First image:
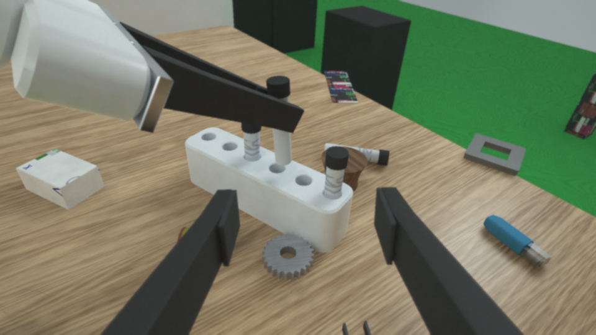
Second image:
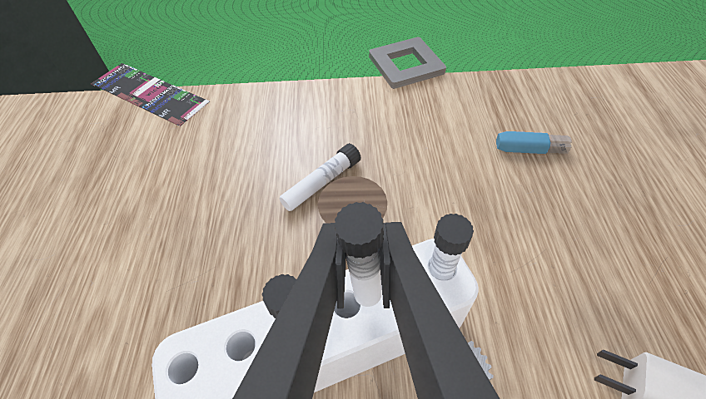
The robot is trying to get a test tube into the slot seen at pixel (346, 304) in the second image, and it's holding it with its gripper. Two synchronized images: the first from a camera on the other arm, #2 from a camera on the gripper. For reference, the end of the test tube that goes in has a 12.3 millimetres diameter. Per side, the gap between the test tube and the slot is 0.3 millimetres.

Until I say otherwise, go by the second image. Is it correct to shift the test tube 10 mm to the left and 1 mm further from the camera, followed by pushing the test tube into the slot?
No. Tilt the test tube's upper end 3 degrees to the right and 3 degrees further from the camera, pivoting on its leading end. Then make that move, and guide it straight in.
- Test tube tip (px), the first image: [283, 161]
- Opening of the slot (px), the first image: [277, 167]
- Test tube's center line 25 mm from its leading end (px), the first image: [281, 132]
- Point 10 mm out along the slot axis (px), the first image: [277, 157]
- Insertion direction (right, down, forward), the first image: [-0.04, 0.81, 0.59]
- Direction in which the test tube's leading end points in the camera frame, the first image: [0.04, 0.81, 0.58]
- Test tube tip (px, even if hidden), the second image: [368, 293]
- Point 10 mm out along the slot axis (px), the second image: [345, 295]
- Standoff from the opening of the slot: 12 mm
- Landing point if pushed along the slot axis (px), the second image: [367, 304]
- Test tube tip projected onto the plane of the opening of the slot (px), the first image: [283, 174]
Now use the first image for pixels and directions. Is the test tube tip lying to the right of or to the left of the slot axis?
Right
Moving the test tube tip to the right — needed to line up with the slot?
No
